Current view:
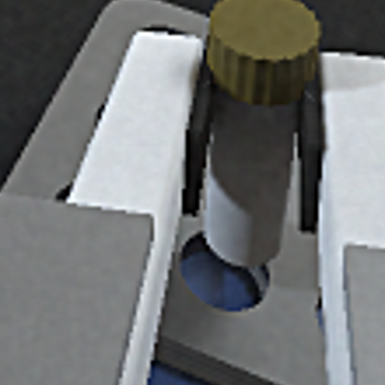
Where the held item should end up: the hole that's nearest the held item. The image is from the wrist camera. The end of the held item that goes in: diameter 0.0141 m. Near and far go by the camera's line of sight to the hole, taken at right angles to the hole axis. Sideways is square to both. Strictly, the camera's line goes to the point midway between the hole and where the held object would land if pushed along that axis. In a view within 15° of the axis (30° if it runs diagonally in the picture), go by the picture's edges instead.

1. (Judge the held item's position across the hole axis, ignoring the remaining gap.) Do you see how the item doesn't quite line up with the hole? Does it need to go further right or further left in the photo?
It needs to go further left.
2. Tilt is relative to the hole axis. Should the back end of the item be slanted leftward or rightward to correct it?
It should be slanted rightward.
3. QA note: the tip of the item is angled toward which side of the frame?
Right
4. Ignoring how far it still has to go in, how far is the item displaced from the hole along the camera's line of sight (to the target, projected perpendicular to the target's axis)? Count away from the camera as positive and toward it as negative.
+4.8 mm
